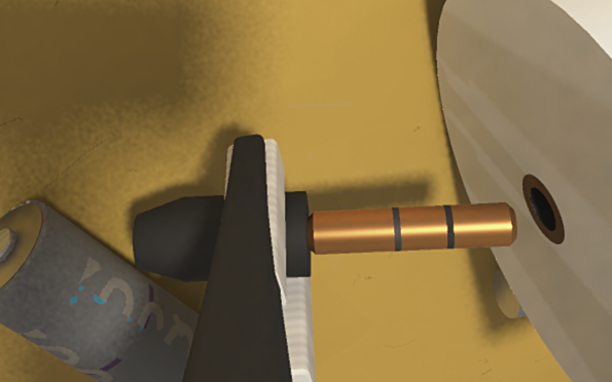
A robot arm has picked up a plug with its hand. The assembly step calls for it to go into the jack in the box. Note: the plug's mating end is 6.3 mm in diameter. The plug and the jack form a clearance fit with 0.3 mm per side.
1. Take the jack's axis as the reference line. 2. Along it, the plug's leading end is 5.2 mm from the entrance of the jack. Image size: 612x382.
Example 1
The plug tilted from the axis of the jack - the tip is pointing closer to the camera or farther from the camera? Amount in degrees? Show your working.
If it were straight, the plug would be seen about 71° from end-on
It's seen about 80° from end-on
Its back end leans 80 - 71 = 9° farther from the camera, so its tip points closer to the camera
Answer: closer, 9°
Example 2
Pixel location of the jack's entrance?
(542, 209)
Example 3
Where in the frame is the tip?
(514, 223)
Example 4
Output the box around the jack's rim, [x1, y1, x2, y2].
[529, 187, 556, 231]
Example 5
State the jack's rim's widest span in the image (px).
48 px
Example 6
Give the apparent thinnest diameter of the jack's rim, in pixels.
17 px
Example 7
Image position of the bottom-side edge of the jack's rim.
(553, 230)
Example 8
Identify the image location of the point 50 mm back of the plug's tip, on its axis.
(175, 239)
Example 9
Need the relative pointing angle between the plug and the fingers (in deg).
92°
